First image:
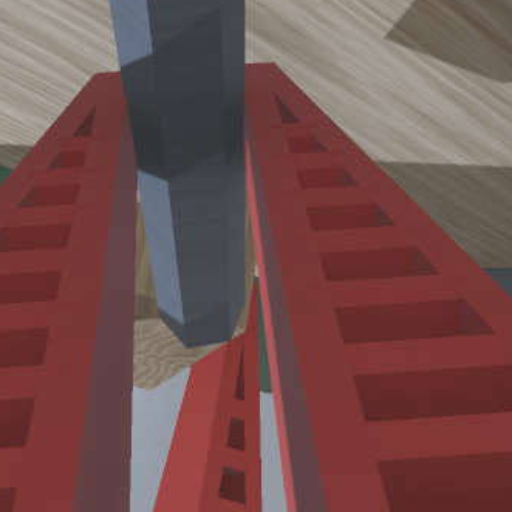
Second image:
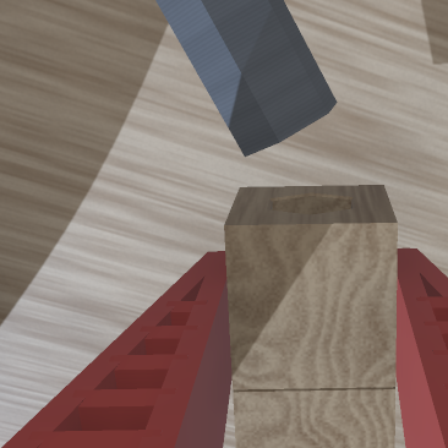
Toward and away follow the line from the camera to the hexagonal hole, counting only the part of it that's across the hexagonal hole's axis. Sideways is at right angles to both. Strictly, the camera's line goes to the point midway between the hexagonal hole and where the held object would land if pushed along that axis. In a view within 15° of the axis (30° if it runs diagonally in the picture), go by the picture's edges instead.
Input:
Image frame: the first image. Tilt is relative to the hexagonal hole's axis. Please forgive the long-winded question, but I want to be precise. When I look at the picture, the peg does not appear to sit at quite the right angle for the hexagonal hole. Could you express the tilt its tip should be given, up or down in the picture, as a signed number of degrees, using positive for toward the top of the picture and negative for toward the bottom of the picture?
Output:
+22°
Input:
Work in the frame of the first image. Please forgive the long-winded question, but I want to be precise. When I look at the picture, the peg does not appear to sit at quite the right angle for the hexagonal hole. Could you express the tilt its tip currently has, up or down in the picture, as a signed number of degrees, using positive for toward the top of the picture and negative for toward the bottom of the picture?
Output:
-22°
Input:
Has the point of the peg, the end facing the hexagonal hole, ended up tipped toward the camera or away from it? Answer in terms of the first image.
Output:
Away from it
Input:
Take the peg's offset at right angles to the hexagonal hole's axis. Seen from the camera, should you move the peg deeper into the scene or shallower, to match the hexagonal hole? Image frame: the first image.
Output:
Deeper
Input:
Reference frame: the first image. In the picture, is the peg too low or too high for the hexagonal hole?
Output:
It's too low in the picture.
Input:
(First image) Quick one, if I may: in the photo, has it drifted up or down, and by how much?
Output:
Down, 10.2 mm
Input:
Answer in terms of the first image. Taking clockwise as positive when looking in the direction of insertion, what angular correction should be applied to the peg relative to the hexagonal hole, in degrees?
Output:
-11°
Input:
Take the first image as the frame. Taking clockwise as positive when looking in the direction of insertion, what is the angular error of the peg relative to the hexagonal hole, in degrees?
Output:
11°
